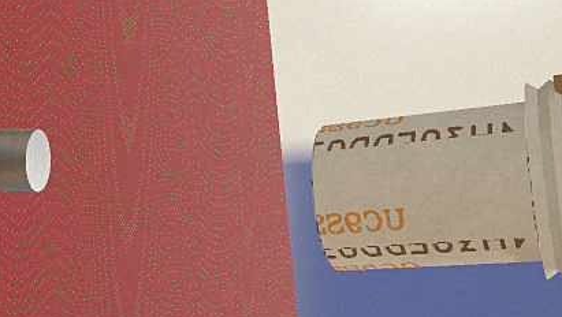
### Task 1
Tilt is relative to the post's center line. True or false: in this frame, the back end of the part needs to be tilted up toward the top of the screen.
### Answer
False
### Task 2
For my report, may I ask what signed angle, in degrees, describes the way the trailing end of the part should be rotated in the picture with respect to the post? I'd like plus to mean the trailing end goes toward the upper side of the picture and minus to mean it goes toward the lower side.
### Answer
-6°
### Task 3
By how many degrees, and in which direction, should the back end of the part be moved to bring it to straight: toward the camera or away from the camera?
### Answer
5°, away from the camera
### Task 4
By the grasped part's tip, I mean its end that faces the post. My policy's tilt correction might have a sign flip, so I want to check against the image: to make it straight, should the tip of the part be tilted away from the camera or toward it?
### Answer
The tip should be tilted toward the camera.
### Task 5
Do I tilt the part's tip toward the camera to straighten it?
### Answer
Yes.
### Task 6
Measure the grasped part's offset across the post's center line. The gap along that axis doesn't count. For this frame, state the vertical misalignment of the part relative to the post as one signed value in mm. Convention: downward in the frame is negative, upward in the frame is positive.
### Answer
-4.2 mm
